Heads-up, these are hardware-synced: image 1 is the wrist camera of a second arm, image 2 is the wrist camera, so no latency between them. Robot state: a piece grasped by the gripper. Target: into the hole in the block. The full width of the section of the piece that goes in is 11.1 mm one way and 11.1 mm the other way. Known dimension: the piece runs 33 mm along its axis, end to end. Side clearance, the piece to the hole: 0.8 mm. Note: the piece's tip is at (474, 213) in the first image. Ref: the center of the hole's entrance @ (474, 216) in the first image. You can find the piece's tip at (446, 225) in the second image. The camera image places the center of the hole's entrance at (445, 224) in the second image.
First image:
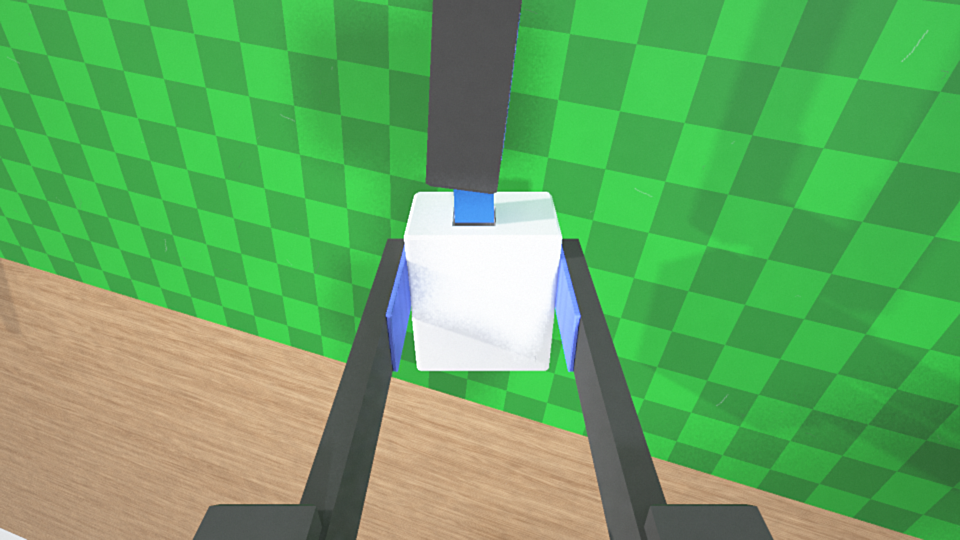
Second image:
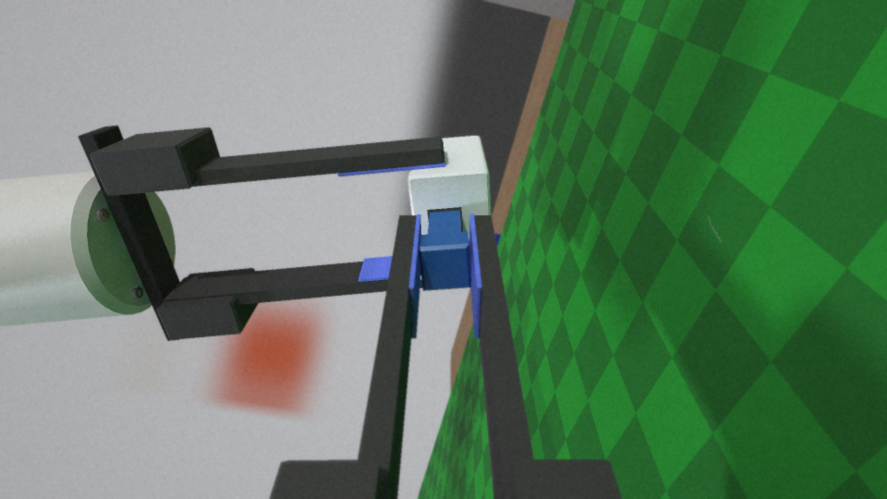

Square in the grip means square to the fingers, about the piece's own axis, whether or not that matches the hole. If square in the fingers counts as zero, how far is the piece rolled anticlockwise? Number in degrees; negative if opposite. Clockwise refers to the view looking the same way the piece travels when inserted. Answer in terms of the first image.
5
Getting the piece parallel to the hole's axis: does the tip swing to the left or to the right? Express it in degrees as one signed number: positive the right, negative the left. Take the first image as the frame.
0
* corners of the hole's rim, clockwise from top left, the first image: (453, 206), (495, 206), (496, 226), (451, 226)
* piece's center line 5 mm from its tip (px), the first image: (474, 198)
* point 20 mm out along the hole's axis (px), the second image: (445, 248)
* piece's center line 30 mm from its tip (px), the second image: (445, 264)
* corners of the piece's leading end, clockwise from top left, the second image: (429, 212), (459, 210), (462, 237), (432, 239)
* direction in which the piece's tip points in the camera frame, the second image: [0.01, -0.44, 0.90]
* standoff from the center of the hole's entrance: 0.8 mm
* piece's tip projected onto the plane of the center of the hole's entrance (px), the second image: (446, 224)
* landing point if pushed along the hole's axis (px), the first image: (474, 215)
